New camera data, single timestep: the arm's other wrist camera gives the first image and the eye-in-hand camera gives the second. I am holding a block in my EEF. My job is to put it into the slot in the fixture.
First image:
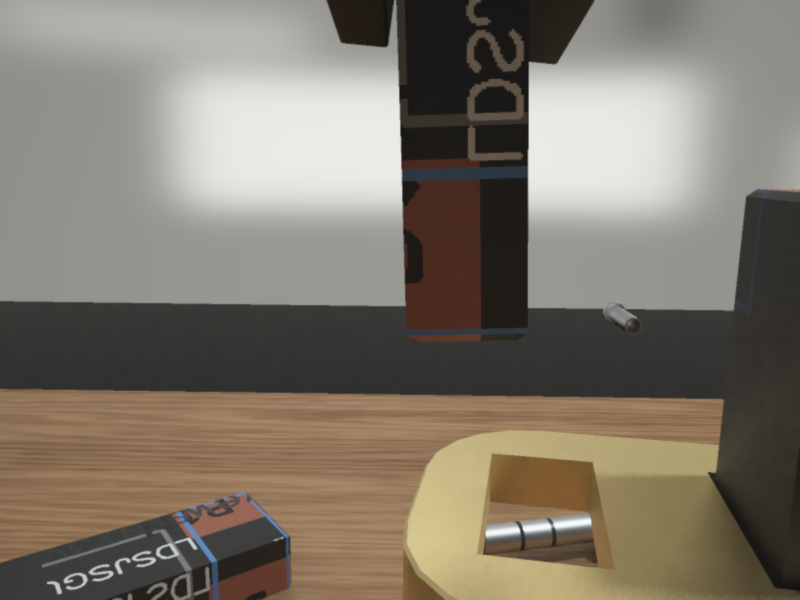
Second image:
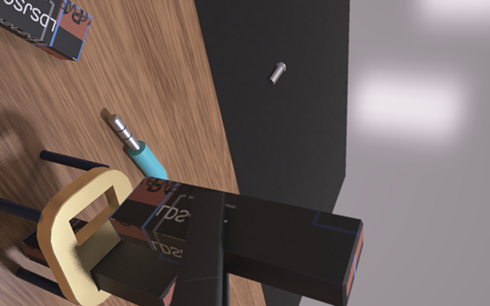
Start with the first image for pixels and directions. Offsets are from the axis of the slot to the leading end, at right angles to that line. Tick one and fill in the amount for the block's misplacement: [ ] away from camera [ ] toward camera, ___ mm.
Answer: Away from camera, 0.9 mm
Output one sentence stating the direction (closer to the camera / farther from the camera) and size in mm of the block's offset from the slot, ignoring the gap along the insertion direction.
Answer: The block is 0.9 mm farther from the camera.
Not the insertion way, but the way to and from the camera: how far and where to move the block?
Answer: 0.9 mm closer to the camera
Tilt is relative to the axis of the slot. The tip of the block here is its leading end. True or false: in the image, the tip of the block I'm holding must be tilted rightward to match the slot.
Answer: False
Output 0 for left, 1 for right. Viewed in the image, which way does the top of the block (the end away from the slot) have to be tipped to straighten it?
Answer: 1
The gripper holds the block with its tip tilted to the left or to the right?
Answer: The tip is tilted to the right.
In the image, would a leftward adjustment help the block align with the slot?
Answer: No
